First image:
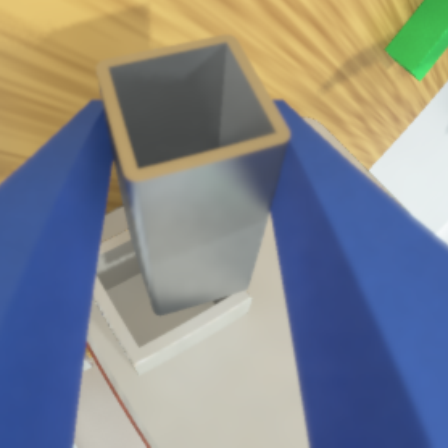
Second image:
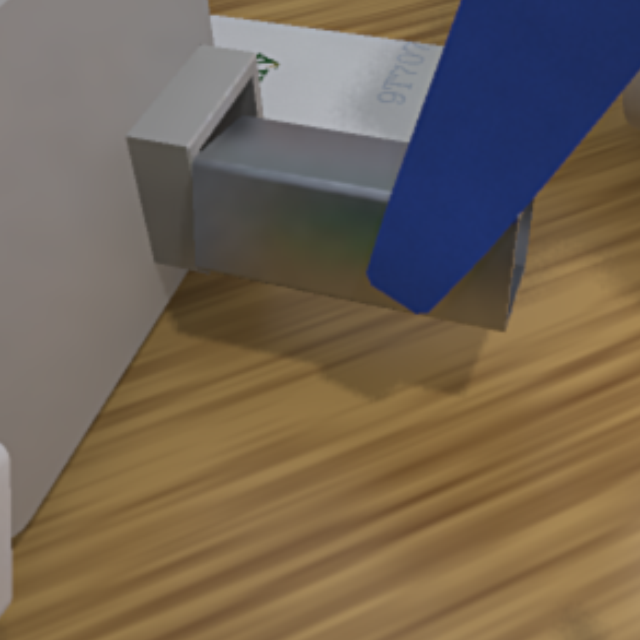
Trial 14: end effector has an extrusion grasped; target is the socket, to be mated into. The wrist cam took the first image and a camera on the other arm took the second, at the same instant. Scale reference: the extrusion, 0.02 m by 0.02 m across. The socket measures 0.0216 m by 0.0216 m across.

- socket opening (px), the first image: [159, 278]
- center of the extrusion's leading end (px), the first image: [188, 260]
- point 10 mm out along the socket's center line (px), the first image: [156, 259]
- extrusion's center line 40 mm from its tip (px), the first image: [187, 145]
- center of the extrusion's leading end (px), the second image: [221, 190]
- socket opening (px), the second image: [234, 162]
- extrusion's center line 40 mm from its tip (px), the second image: [459, 234]
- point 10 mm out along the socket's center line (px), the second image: [289, 172]
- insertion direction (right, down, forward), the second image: [-0.96, -0.16, 0.23]
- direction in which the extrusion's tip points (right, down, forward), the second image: [-0.96, -0.16, 0.23]
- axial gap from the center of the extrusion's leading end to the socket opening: 0.7 mm
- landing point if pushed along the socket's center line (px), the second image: [217, 189]
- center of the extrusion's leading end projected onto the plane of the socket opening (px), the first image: [188, 261]
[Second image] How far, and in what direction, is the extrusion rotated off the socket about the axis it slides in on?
14 degrees clockwise
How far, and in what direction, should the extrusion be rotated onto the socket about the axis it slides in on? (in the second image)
14 degrees counterclockwise
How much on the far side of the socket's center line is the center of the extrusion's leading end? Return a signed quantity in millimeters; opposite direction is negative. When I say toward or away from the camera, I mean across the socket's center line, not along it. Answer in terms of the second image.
-5.0
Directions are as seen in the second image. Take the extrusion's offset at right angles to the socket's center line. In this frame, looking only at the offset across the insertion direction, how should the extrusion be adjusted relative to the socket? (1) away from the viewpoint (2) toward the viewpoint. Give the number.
1
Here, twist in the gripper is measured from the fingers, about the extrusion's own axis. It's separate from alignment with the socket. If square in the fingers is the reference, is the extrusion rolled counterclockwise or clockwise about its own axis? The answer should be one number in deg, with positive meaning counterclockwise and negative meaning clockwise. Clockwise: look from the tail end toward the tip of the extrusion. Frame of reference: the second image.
+17
